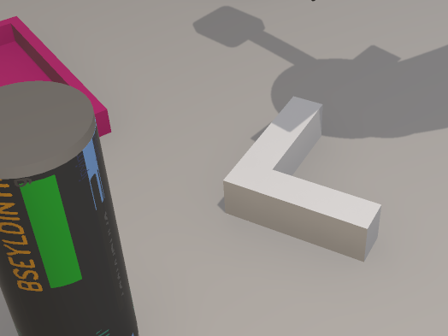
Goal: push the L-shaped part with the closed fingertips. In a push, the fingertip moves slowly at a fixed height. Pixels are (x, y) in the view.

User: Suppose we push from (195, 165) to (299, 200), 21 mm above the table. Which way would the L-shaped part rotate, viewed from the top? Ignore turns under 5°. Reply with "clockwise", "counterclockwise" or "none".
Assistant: counterclockwise
